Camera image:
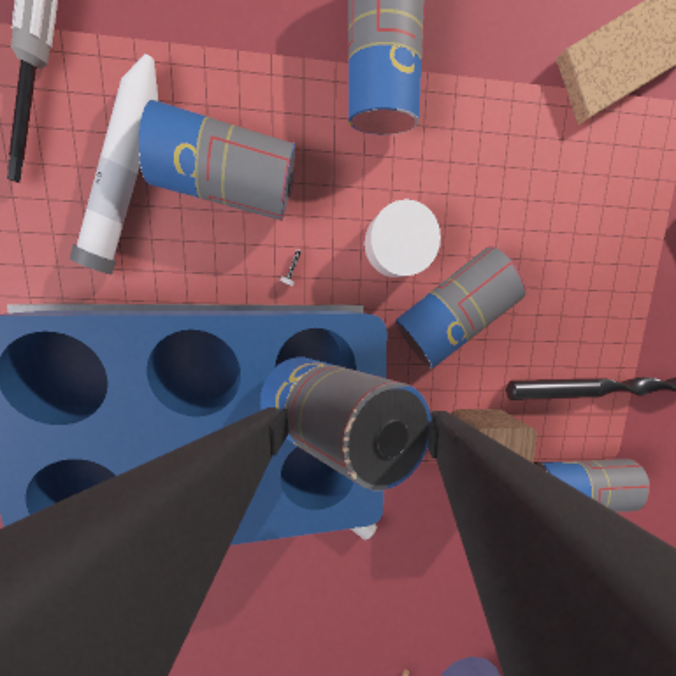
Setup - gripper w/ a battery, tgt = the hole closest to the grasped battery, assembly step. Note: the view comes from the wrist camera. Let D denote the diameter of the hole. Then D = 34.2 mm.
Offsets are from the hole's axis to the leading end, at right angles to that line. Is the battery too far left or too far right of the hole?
left

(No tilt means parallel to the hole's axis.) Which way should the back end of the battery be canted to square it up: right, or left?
It should be canted left.

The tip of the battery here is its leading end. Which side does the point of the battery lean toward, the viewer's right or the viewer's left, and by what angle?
The viewer's left, 18°

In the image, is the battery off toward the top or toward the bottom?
Bottom
